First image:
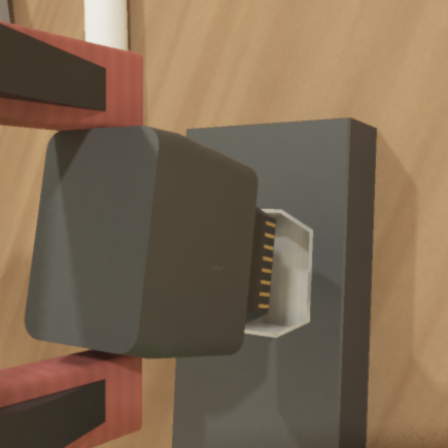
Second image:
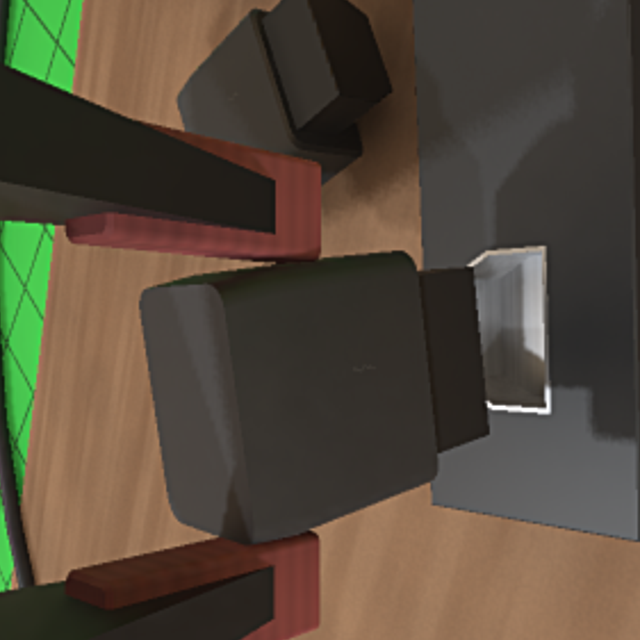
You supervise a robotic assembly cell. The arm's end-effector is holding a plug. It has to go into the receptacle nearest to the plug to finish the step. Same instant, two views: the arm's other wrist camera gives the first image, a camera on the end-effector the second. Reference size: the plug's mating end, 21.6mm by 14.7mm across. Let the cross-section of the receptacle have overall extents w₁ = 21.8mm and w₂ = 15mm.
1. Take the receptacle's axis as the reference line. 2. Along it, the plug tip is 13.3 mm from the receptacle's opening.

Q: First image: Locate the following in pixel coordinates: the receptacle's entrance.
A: [270, 272]

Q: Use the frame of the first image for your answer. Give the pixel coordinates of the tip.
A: [232, 263]

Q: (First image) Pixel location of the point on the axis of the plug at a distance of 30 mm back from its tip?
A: [126, 242]

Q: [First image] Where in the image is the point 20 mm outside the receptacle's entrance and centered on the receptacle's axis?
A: [208, 274]

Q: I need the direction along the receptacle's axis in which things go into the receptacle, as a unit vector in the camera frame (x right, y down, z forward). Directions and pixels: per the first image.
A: [0.61, 0.06, 0.79]

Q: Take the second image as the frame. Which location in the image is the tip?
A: [440, 349]

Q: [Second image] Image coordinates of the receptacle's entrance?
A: [499, 330]

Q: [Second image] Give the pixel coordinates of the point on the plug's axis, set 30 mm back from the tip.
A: [254, 397]

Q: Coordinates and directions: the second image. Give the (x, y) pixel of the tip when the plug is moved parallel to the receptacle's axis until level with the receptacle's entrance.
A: [498, 343]

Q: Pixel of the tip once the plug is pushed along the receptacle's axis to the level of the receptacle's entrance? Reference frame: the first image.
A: [271, 262]

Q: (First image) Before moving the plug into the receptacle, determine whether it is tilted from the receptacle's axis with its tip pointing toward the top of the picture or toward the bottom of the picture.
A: Down

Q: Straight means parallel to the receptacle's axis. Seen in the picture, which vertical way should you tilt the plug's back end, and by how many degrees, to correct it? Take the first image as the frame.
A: Down, 5.4°

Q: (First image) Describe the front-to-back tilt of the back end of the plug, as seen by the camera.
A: Leaning toward the camera

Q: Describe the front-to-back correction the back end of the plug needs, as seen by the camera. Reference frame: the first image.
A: Leaning away from the camera

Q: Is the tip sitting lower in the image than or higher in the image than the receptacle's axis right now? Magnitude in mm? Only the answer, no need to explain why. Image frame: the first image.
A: Higher, 2 mm

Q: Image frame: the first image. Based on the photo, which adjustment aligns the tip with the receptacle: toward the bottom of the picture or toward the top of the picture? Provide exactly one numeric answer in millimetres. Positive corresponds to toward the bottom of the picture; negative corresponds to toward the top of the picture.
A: +2
